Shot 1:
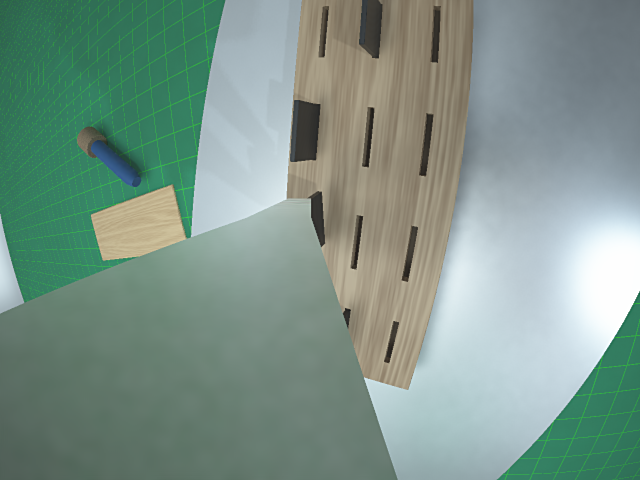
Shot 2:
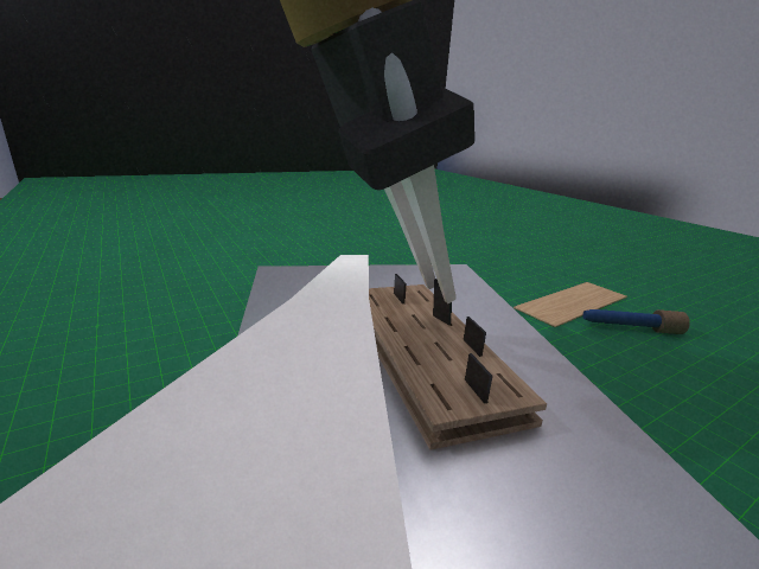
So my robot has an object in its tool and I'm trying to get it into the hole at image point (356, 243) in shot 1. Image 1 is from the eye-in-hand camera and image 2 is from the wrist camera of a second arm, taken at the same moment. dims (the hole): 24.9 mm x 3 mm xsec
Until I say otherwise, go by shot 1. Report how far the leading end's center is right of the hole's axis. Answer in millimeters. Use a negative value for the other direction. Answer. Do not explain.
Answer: -14.9
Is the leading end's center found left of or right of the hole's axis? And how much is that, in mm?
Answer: 14.9 mm left
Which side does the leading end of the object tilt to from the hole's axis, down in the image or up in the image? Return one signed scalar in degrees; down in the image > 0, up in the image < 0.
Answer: -9
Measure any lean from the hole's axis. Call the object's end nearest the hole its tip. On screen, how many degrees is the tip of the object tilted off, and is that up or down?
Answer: 9°, up
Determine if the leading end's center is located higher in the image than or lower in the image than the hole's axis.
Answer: Higher
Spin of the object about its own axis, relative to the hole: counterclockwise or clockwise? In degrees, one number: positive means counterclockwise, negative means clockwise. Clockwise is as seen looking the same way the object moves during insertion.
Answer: 5
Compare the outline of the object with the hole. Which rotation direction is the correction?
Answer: Clockwise
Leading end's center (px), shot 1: (321, 217)
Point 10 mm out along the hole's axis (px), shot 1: (349, 249)
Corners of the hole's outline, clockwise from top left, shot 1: (356, 214), (363, 216), (356, 269), (350, 268)
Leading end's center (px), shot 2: (441, 320)
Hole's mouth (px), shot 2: (418, 321)
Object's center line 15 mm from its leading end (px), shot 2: (442, 302)
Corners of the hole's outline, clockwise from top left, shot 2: (411, 314), (414, 314), (426, 328), (422, 328)
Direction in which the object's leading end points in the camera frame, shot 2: [-0.01, 0.97, 0.25]
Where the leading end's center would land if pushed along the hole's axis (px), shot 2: (441, 324)
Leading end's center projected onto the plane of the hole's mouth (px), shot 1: (325, 215)
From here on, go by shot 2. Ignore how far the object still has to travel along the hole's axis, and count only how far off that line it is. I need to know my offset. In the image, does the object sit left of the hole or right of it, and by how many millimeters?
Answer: Right of it, 18.3 mm
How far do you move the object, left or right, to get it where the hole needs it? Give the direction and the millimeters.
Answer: 18.3 mm left
